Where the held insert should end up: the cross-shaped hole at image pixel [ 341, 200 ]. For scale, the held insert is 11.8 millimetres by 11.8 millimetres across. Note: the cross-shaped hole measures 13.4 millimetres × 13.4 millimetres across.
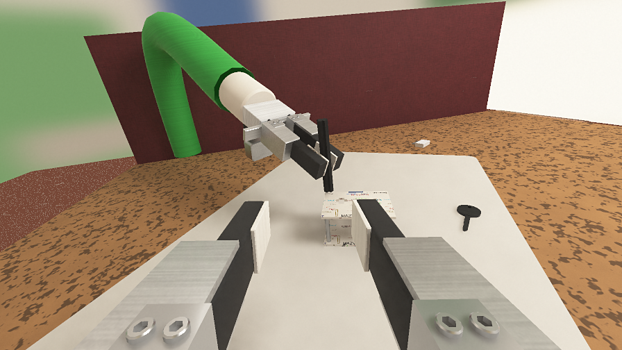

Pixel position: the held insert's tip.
(328, 190)
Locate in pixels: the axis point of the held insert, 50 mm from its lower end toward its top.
(325, 153)
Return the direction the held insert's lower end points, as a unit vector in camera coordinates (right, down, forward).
[0.12, 0.89, 0.44]
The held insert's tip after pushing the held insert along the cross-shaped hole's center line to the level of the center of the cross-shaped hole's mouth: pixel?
(329, 194)
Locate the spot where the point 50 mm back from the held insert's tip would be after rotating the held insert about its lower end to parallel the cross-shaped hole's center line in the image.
(325, 152)
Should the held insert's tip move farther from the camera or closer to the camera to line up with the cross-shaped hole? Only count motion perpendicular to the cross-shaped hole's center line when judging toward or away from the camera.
closer
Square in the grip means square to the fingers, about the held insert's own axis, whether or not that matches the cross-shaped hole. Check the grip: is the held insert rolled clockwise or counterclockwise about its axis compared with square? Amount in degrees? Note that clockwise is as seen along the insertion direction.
Hard to tell from this view: somewhere between 21° clockwise and 25° counterclockwise. I'd look again from closer, or from another side.
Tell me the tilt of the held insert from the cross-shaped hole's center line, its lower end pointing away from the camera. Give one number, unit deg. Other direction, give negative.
+4
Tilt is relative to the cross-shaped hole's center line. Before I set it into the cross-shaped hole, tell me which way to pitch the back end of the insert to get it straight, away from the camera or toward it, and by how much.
Away from the camera by 4°
